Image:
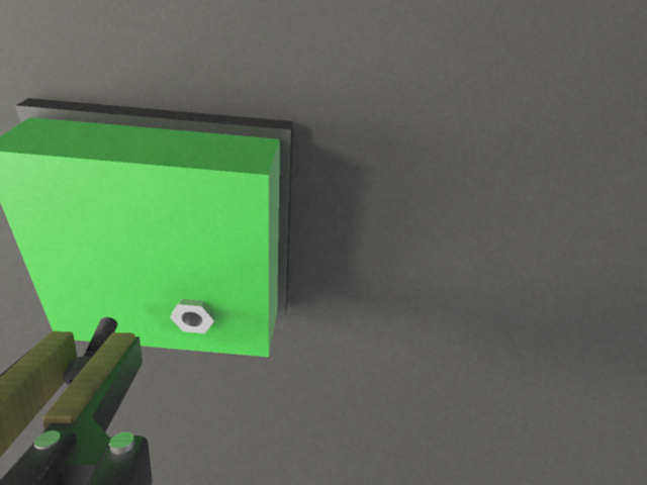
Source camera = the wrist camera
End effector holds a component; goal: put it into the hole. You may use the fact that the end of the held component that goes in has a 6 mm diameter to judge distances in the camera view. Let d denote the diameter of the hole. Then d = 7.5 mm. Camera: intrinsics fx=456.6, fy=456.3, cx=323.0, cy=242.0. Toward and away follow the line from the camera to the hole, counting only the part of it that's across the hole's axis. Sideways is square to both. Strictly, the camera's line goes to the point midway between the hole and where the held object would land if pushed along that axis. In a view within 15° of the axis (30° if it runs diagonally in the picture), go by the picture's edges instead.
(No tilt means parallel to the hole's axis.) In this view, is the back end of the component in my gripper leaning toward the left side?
No
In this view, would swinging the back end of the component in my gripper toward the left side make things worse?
No
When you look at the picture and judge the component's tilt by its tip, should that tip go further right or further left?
The tip should go further right.
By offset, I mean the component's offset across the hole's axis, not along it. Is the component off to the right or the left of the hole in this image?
The left
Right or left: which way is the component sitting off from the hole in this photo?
left
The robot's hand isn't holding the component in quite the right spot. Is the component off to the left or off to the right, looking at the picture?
It's off to the left.
